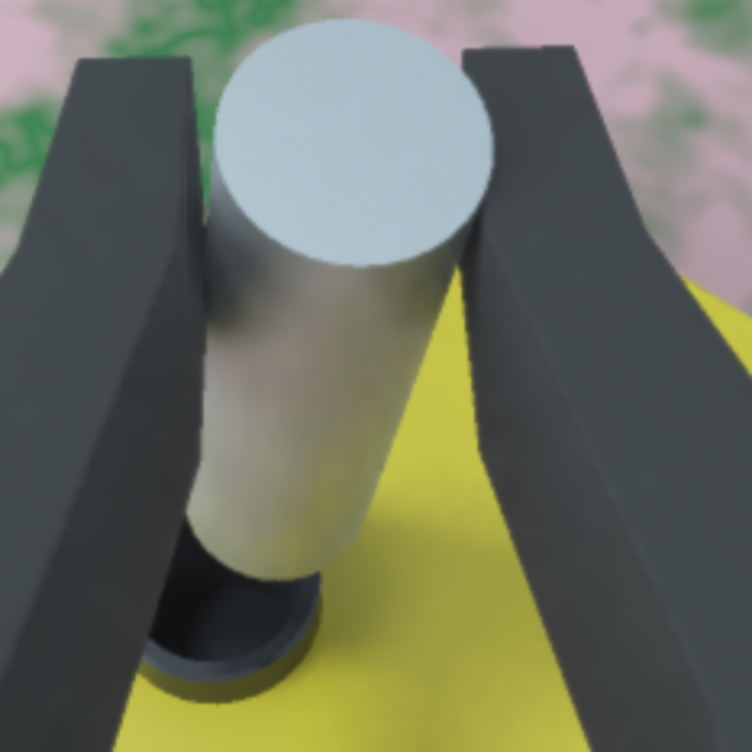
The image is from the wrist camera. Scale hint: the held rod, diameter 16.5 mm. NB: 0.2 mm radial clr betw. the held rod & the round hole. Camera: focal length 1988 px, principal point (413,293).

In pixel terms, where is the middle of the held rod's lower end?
(277,489)
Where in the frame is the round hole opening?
(214,579)
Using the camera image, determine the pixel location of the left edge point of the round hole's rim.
(126,592)
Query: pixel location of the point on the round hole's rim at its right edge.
(301,567)
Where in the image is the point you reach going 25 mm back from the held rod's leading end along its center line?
(299,386)
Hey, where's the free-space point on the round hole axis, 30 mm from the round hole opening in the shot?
(189,433)
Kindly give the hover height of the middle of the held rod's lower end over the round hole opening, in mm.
18
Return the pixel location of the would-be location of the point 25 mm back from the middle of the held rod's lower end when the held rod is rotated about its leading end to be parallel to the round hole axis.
(263,346)
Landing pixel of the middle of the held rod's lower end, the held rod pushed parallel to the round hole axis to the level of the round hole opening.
(284,574)
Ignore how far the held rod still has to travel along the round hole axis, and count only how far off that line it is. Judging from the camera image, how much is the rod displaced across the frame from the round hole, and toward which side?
7 mm toward the right
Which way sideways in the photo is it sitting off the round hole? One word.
right
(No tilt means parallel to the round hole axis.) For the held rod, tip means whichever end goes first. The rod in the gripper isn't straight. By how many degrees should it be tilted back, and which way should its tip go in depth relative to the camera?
9°, tip toward the camera
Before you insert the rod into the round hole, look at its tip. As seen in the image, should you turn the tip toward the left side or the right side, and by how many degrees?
The right side, 5 degrees
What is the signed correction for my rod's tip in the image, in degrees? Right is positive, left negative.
5°
